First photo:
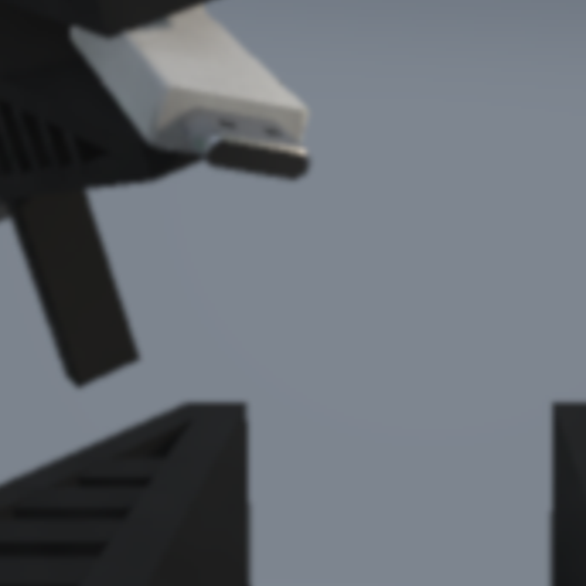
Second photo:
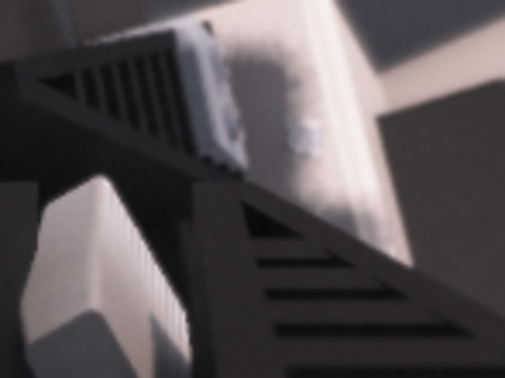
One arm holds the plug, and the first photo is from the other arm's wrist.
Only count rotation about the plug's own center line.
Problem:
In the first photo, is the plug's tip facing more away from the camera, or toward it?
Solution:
toward
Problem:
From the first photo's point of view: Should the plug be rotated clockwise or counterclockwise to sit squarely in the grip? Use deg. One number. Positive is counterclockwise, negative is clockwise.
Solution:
30
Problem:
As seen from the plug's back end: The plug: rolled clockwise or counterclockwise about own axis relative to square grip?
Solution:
counterclockwise
